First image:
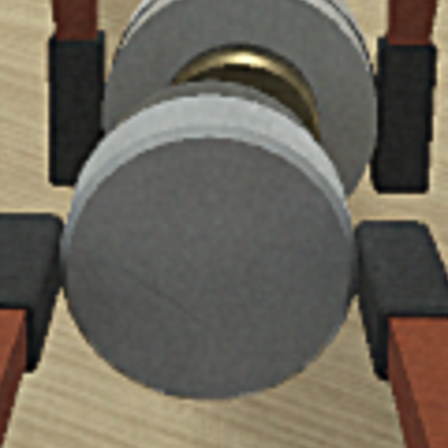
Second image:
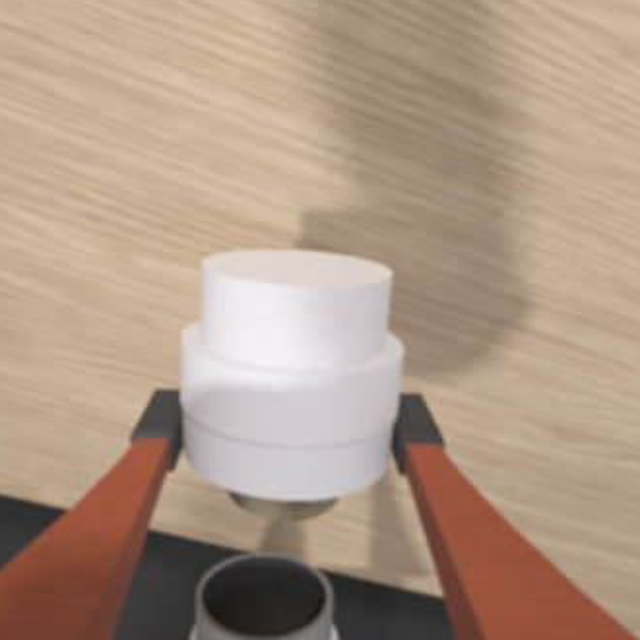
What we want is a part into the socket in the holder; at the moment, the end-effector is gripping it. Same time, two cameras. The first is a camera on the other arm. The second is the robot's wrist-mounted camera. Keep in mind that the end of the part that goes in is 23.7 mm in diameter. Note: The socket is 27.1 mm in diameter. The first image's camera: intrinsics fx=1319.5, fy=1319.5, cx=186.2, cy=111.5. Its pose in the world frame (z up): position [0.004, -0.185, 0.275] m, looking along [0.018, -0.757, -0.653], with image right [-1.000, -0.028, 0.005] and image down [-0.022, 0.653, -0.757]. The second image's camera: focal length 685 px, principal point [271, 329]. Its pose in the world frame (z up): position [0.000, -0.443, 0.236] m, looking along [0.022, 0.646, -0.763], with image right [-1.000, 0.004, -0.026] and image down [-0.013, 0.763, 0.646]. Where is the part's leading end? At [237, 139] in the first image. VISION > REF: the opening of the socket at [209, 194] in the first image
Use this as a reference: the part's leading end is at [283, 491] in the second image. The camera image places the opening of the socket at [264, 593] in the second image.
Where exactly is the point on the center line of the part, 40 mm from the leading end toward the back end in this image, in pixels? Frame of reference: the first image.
[244, 69]
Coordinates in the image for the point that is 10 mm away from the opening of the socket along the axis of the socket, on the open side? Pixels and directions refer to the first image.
[210, 168]
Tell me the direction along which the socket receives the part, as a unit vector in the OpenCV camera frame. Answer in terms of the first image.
[-0.02, 0.29, -0.96]
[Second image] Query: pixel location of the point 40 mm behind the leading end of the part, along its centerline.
[294, 303]
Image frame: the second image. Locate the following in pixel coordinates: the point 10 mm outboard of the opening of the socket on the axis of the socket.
[264, 552]
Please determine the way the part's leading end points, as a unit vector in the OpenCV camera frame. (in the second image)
[-0.05, 0.96, 0.28]
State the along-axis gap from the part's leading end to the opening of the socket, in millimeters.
24.4 mm
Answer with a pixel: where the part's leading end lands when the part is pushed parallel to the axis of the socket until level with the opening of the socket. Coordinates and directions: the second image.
[282, 592]
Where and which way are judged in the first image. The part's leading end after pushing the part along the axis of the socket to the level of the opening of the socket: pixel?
[240, 199]
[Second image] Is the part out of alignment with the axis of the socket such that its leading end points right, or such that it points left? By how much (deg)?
Left, 2 deg
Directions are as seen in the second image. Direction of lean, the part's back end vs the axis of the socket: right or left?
Right
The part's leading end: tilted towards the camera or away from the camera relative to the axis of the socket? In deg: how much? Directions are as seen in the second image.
0 deg
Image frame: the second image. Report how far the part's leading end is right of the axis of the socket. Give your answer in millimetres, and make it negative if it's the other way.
3.8
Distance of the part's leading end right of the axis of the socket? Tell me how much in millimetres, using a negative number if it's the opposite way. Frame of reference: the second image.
3.8
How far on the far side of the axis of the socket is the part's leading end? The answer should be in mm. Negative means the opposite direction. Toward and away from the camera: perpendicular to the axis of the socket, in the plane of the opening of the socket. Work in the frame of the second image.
0.5
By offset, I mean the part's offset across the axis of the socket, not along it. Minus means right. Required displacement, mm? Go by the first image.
3.8 mm
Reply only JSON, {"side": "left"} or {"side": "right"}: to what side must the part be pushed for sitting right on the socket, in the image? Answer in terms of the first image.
{"side": "left"}
